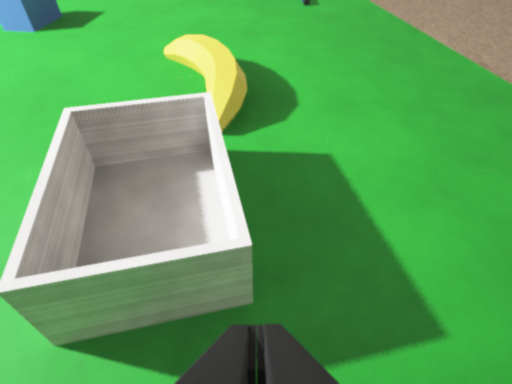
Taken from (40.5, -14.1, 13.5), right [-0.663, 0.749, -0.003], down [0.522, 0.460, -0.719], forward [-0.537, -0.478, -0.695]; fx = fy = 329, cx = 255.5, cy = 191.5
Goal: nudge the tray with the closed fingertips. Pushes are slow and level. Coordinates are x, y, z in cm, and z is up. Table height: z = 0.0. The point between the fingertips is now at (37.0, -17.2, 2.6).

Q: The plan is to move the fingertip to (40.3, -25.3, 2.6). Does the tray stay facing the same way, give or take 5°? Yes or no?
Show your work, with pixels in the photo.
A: The push goes from (256, 332) to (47, 259).
In the photo, it goes mostly left.
The center of mass is at (150, 201). Projected to the push's height, it's at (145, 186).
The push's line passes below the center of mass.
Pushing left, below the center of mass, turns it clockwise.
Answer: No
